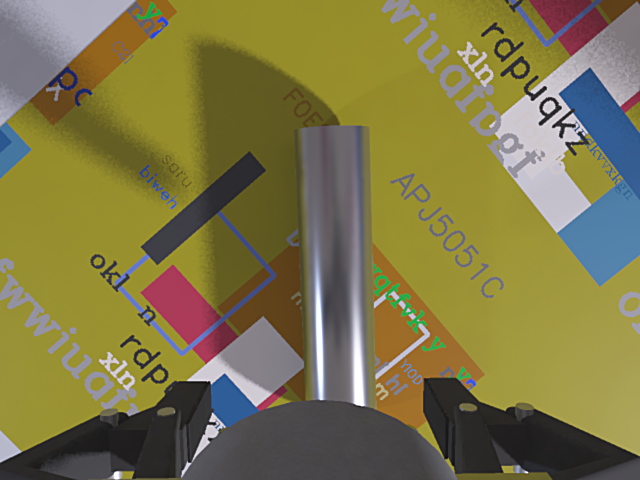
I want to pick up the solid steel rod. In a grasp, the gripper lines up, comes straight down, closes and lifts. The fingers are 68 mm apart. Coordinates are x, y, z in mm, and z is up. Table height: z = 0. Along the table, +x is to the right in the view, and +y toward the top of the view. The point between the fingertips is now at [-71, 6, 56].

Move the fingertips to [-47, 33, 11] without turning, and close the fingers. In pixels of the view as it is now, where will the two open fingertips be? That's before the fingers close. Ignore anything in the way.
[293, 284] and [461, 282]

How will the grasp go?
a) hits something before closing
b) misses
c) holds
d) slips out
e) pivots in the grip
c
